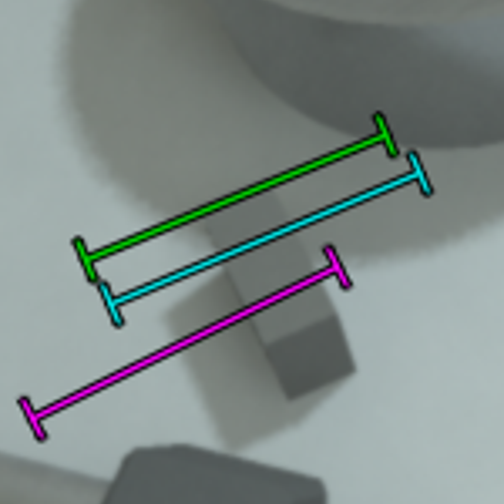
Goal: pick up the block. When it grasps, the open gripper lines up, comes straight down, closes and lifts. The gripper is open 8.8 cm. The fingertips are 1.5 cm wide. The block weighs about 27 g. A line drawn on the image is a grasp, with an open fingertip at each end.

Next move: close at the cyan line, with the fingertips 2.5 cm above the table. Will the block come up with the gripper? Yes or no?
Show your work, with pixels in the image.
Open fingertips: (110, 304) and (419, 173)
Way in: clear.
The fingers overlap it by 0.5 cm from their tips.
Width at the pads: 2.0 cm
Once gripped, the pads press on it head-on.
Weight: about 27 g
Center of mass: (277, 289), 1.0 cm horizontally from the middle of where it's gripped
The pads can hold that.
Answer: Yes
